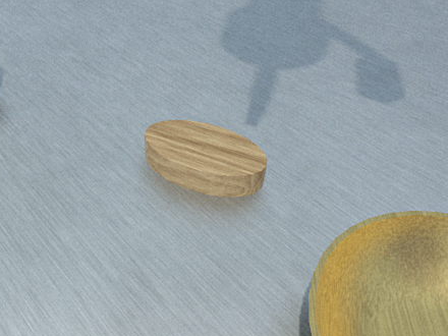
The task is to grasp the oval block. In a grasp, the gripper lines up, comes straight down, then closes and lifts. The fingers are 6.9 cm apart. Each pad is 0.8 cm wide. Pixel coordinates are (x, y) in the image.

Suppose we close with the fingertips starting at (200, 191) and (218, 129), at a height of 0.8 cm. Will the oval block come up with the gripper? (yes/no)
yes
